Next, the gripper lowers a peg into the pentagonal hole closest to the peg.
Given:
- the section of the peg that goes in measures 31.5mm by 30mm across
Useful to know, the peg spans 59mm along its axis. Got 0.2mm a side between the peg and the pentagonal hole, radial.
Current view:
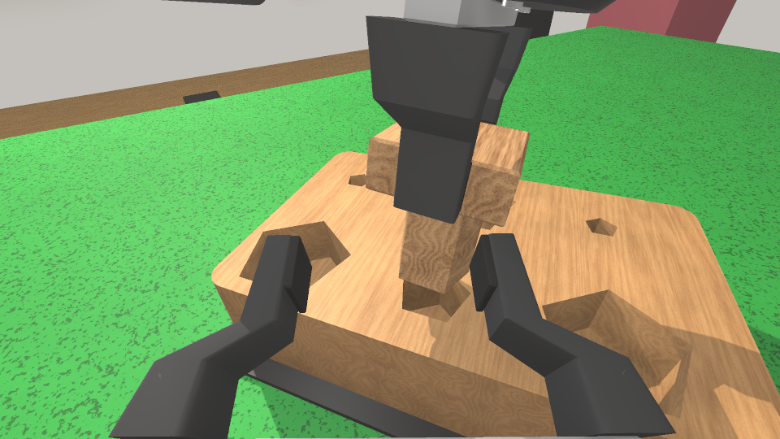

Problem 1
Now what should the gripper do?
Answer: Tilt the peg's upper end 6° to the left and 8° toward the viewer, pivoting on its lower end. Move the peg 0.20 cm to the right and 0.21 cm toward the viewer. Then guide it straight in.
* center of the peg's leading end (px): (430, 267)
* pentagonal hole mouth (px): (433, 291)
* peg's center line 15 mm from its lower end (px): (436, 238)
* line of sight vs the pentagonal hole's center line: 41°
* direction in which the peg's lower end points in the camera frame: [-0.10, 0.85, 0.52]
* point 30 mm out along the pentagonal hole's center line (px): (436, 242)
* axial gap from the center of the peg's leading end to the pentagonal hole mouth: 1.34 cm
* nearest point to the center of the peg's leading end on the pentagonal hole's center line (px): (434, 271)
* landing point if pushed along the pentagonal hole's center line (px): (429, 287)
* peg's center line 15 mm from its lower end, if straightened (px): (432, 241)
